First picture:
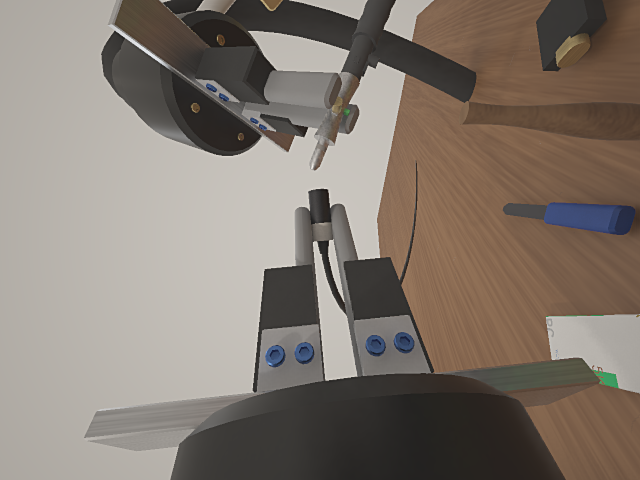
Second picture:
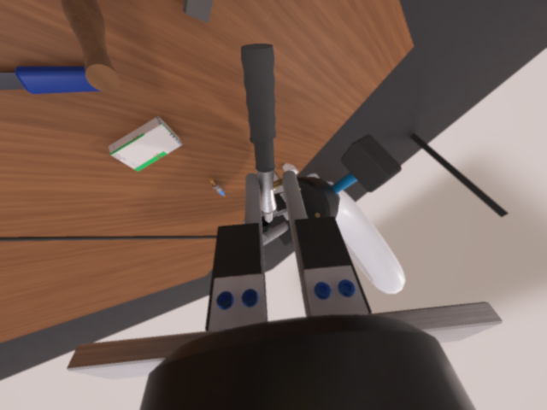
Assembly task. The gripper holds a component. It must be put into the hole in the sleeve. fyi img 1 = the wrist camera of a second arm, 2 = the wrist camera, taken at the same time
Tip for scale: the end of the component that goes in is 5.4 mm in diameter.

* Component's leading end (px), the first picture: (312, 169)
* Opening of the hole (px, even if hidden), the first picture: (318, 191)
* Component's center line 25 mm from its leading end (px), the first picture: (332, 120)
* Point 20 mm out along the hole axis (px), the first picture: (314, 150)
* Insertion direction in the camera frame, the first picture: [0.09, 1.00, -0.03]
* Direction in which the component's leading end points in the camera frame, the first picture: [-0.38, 0.92, 0.06]
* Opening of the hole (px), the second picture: (265, 222)
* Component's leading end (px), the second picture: (268, 221)
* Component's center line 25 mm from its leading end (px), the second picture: (267, 193)
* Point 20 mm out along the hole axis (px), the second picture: (269, 215)
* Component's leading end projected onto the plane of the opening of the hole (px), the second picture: (266, 224)
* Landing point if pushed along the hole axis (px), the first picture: (314, 191)
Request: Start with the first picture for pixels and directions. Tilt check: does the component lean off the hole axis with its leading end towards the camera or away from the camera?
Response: Away
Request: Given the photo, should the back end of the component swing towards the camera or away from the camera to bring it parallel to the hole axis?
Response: Away
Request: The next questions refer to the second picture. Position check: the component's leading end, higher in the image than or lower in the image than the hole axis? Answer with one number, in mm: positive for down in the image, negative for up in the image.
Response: 1.4
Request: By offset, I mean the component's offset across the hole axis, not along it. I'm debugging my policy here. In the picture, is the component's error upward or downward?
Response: Downward
